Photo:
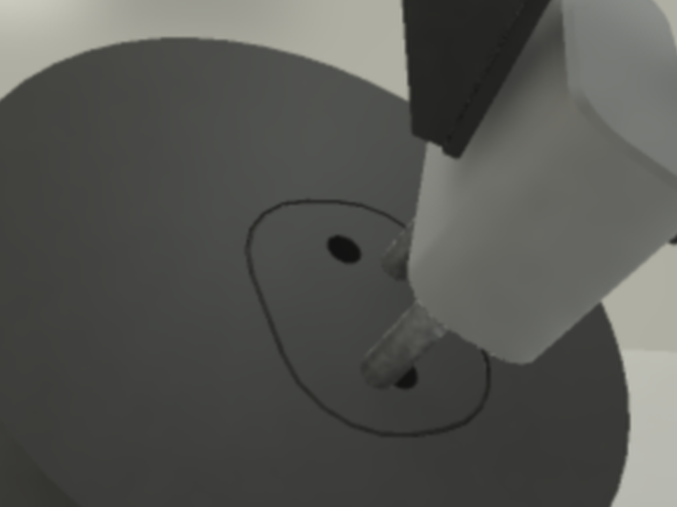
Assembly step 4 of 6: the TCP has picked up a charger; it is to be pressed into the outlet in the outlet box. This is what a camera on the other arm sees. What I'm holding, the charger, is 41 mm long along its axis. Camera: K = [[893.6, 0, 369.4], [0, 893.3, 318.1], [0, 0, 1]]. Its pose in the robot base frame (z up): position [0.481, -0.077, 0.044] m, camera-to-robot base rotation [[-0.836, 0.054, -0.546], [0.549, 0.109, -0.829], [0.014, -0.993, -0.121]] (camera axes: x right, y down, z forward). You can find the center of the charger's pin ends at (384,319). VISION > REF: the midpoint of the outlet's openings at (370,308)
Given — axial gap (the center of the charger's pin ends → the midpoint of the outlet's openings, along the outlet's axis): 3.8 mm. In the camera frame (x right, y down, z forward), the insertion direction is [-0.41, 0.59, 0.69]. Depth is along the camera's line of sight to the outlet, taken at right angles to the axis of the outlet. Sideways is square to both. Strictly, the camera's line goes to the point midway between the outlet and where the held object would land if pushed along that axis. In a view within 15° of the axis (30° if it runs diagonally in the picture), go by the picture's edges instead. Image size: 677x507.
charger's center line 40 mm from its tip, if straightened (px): (580,45)

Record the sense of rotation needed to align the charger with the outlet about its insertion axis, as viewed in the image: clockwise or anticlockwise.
anticlockwise

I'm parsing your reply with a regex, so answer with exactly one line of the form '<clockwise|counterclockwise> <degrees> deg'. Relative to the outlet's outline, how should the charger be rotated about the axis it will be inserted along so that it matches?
counterclockwise 33.9 deg

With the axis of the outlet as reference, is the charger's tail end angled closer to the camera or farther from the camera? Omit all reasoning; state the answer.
farther
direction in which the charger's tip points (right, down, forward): [-0.53, 0.59, 0.61]
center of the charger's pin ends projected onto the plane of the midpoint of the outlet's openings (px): (371,337)

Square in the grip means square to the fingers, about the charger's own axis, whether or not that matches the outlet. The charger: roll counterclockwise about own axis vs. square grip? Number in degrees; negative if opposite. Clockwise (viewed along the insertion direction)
0.7

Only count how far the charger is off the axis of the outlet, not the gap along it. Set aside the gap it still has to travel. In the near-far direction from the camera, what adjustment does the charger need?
Move it farther from the camera.

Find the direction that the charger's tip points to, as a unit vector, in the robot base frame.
[0.14, -0.73, -0.67]

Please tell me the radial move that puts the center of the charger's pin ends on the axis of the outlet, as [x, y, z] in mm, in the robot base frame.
[-1.9, -2.9, 3.2]

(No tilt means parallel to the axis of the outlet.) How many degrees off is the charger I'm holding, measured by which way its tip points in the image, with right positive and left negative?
-5.6°
